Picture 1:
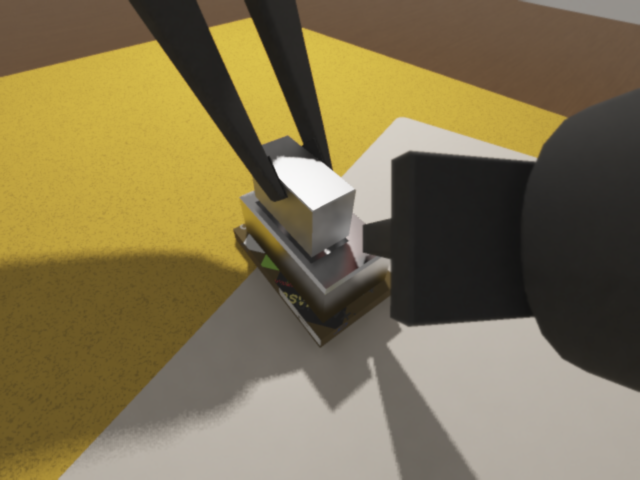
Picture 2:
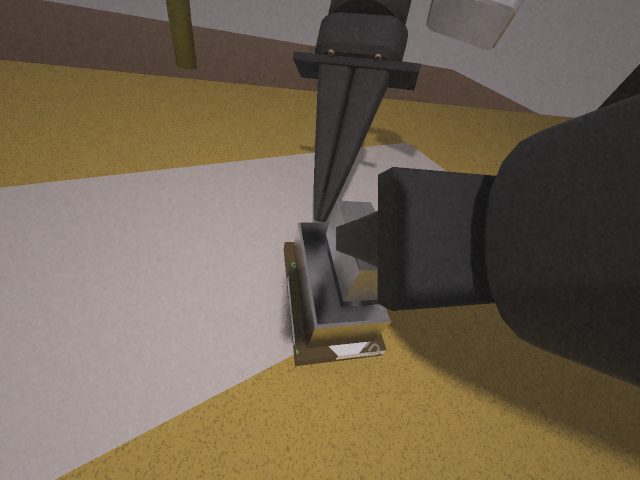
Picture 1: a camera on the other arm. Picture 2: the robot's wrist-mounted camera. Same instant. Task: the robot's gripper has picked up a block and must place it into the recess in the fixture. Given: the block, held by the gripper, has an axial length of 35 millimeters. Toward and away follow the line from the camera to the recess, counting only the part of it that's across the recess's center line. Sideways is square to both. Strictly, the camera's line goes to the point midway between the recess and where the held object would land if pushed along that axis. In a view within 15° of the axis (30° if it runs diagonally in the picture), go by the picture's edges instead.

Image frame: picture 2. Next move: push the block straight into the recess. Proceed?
Yes. It's lined up and straight, so guide it straight in.
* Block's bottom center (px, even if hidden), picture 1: [299, 215]
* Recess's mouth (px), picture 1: [299, 220]
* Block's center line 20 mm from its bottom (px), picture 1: [299, 190]
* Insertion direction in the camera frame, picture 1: [-0.03, 0.65, 0.76]
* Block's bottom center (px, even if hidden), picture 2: [350, 264]
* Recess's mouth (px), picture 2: [349, 268]
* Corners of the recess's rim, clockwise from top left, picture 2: [324, 238], [356, 238], [379, 304], [340, 307]
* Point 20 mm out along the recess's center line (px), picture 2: [357, 250]
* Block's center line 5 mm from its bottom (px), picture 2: [352, 260]
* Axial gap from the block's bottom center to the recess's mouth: 4 mm
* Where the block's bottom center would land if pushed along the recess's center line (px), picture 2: [349, 268]
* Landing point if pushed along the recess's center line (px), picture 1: [300, 220]
